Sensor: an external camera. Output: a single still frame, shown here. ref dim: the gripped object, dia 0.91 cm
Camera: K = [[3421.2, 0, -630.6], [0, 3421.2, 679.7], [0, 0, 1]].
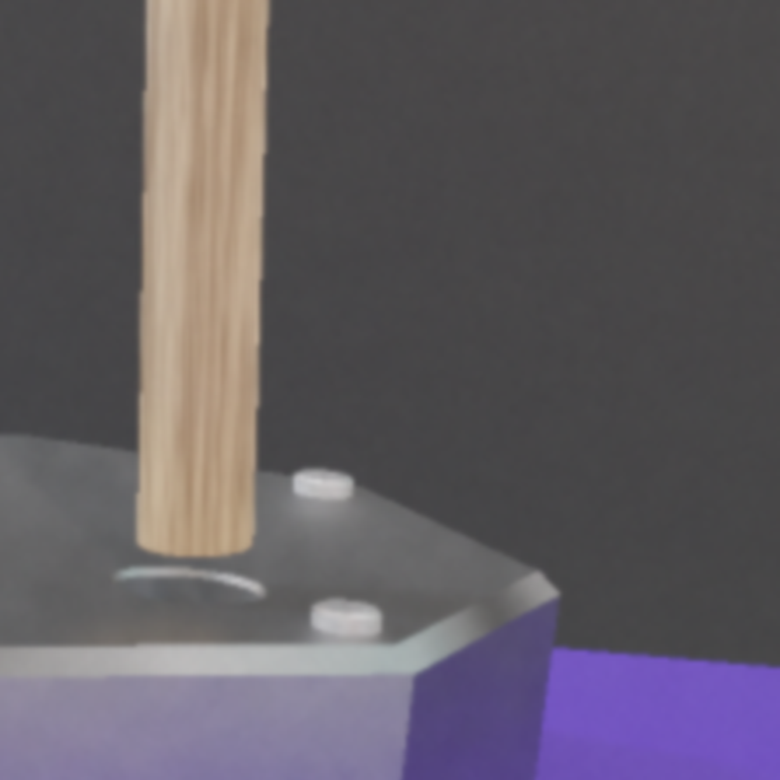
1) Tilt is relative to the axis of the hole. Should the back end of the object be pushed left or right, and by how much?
Right, 4°

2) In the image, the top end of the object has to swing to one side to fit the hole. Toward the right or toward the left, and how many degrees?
Toward the right, 4°

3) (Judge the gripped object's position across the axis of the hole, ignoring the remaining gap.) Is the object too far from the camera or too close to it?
Too close to the camera, by 3.1 mm.

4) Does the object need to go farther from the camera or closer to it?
Farther from the camera, by 3.1 mm.

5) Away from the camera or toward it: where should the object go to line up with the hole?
Away from it

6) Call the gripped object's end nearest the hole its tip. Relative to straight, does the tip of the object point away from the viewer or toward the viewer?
away

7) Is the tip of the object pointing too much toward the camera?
No

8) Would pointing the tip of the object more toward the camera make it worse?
No
